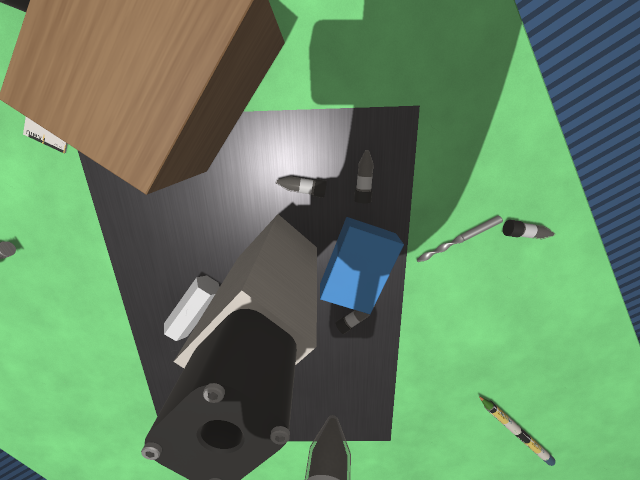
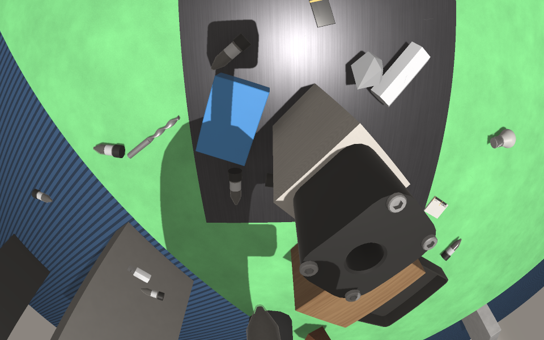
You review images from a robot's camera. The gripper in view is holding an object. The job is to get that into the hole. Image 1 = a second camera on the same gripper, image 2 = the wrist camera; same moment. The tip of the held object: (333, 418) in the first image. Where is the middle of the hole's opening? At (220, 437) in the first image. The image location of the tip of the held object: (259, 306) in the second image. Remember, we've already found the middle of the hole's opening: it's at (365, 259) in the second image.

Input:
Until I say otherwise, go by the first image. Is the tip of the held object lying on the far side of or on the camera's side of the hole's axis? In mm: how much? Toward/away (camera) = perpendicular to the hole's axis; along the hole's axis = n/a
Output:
Camera's side, 24.4 mm
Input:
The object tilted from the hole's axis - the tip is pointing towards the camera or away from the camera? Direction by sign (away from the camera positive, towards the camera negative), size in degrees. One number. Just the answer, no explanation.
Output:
-1.4
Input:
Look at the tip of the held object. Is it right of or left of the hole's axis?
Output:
Right
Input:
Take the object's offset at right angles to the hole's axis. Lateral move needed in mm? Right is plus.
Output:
-36.3 mm
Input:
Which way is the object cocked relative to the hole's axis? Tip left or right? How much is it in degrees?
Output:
Right, 7.5°
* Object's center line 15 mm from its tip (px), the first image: (328, 470)
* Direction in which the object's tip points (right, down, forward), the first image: [0.15, -0.35, 0.93]
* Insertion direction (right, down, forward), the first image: [0.01, -0.35, 0.94]
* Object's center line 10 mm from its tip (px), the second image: (262, 328)
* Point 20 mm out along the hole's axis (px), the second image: (381, 302)
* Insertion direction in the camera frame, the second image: [0.01, -0.45, 0.89]
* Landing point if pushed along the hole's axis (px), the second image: (260, 292)
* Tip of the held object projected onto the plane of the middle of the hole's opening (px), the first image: (332, 400)
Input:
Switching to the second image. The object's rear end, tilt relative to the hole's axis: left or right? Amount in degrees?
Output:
Right, 7.5°
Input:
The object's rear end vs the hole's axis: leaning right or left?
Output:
Right
